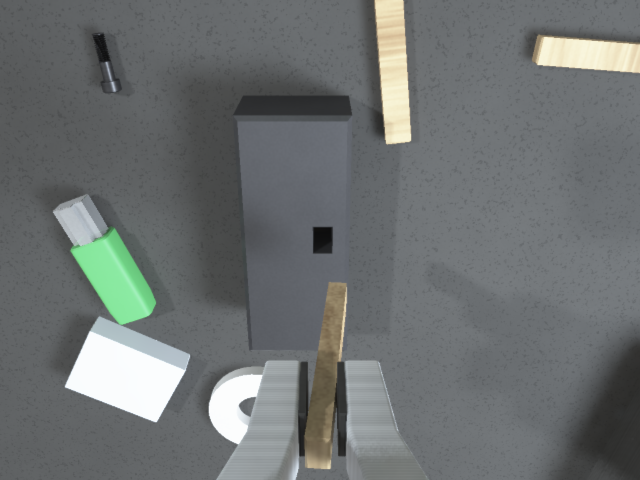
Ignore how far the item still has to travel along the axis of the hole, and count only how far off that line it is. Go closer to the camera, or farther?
Closer.

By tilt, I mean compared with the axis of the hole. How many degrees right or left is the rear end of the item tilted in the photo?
5° left.

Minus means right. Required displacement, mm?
4 mm

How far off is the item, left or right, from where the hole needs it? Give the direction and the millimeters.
4 mm right
